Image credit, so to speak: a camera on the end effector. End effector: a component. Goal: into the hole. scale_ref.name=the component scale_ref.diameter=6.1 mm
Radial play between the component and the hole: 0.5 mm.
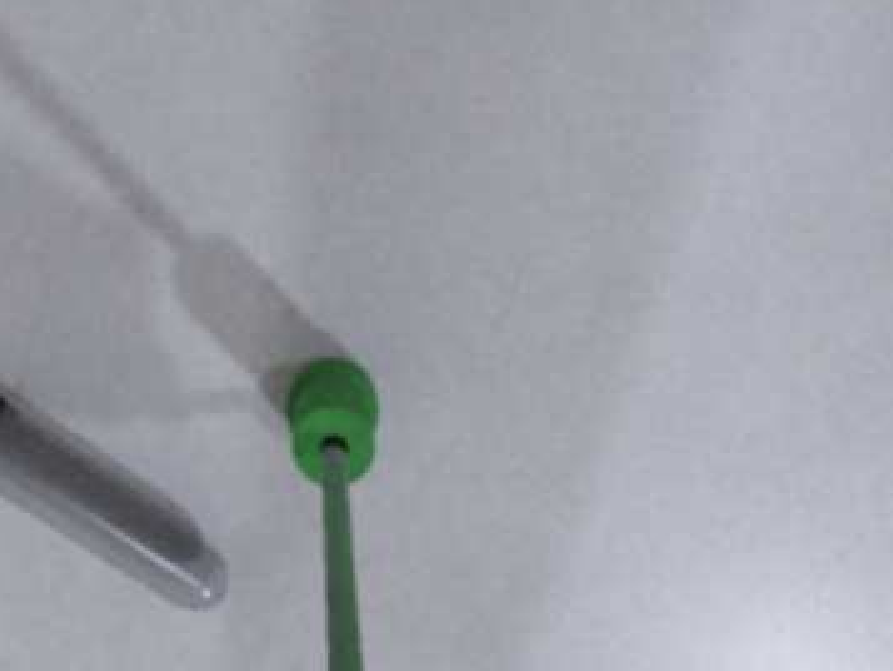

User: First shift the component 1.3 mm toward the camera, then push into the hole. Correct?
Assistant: Not yet. That move goes the wrong way. Shift the component 1.3 mm away from the camera. Then slide it straight in.
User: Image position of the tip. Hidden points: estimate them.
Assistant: (333, 458)
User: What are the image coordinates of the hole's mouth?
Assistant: (333, 448)
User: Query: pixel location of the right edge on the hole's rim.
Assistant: (347, 448)
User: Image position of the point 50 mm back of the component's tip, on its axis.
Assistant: (339, 565)
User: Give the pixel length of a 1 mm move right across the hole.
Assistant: 4.0
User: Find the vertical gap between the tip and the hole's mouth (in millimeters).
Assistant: 8.9 mm
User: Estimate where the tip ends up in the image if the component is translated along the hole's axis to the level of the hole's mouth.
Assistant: (333, 443)
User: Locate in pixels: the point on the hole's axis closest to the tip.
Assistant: (333, 463)
